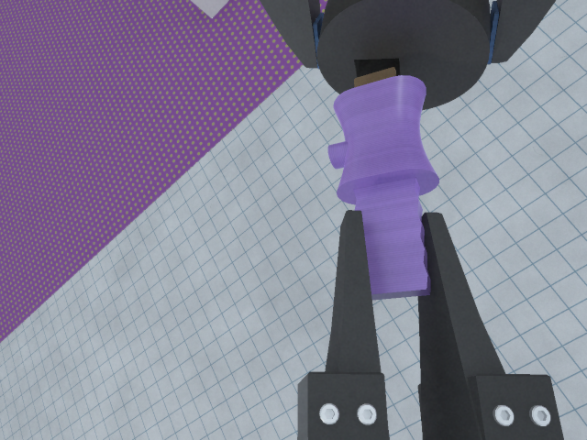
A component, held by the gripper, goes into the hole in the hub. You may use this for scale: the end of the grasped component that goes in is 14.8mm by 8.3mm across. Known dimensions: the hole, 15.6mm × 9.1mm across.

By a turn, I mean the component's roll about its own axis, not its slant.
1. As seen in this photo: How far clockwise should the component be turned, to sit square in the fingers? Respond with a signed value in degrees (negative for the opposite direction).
27
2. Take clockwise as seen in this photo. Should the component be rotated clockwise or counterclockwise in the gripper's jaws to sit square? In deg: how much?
27° clockwise
